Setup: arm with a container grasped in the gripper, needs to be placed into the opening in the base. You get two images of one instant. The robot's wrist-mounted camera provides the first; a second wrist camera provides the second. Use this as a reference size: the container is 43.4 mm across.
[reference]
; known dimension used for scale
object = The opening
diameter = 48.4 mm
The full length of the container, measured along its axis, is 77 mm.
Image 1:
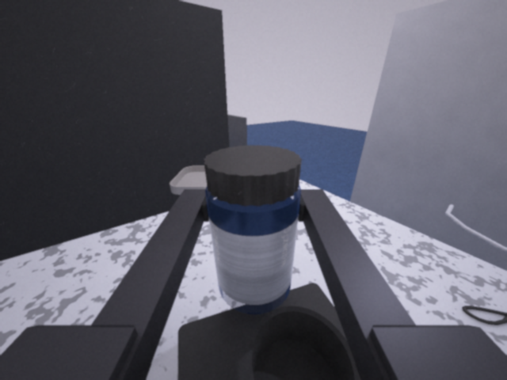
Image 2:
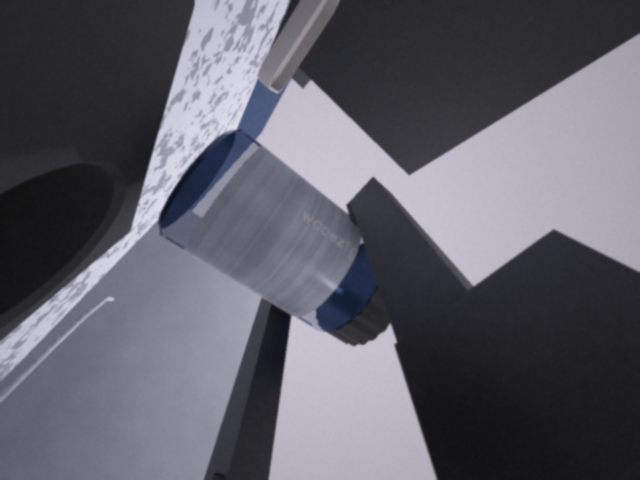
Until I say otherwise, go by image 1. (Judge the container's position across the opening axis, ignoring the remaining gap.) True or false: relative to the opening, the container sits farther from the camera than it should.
True
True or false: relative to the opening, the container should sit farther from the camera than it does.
False
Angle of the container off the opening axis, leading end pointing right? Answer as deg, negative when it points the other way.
1
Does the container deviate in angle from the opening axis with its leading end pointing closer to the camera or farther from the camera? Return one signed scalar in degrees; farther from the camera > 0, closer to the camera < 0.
1
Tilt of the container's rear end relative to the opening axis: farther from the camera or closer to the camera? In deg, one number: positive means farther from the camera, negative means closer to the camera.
-1
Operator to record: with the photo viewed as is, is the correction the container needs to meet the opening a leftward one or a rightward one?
Rightward
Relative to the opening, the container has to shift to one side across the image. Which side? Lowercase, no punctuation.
right
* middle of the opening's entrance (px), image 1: (301,357)
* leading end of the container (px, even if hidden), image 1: (254,280)
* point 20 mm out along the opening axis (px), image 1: (306,334)
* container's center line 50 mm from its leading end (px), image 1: (253,211)
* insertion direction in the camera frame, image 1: [0.00, 0.90, 0.44]
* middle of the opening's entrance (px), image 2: (37,255)
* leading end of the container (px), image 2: (199,180)
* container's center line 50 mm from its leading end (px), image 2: (317,262)
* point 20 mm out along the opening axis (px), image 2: (125,299)
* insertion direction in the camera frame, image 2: [-0.77, -0.57, -0.30]
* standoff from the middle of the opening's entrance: 13 mm
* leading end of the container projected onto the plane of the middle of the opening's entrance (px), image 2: (161,152)
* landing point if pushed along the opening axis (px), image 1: (254,294)
